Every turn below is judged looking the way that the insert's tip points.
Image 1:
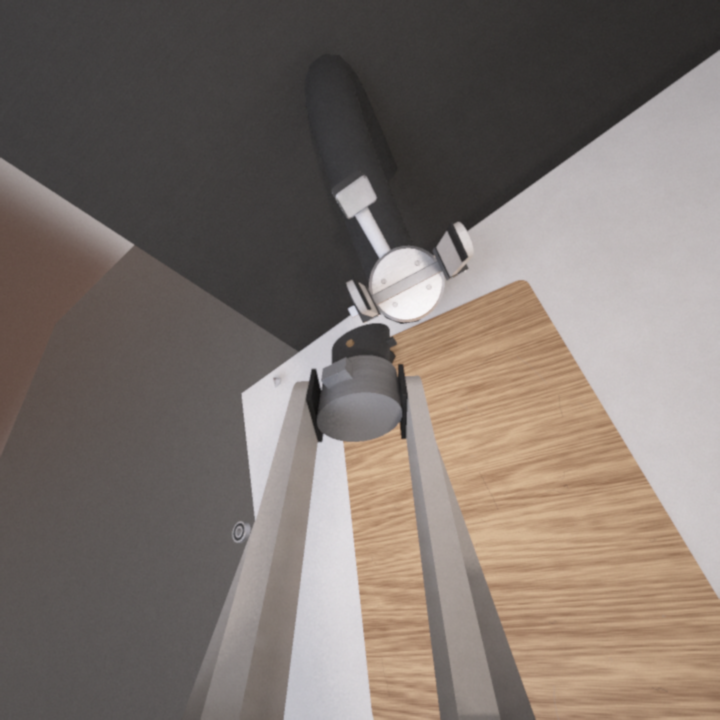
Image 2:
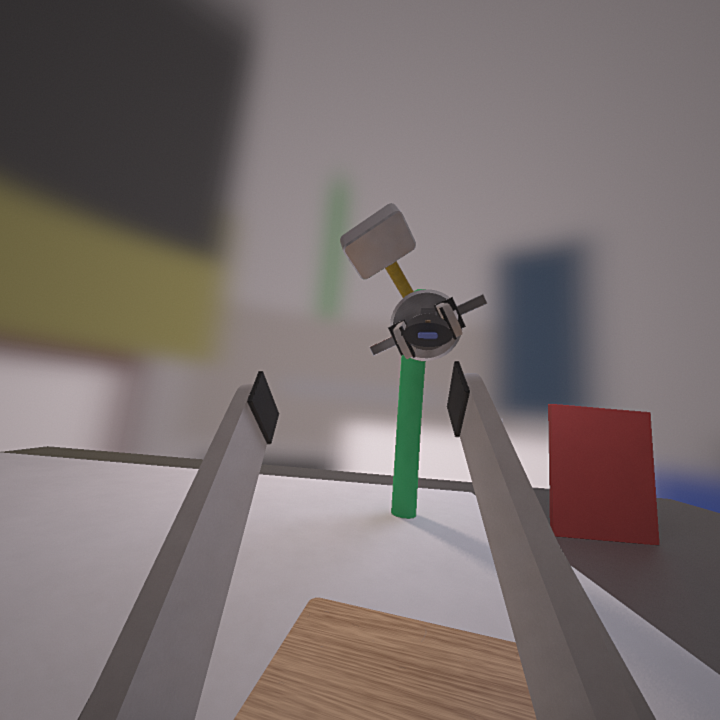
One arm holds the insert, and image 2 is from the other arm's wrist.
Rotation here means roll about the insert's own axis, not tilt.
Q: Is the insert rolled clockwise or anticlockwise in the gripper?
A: anticlockwise
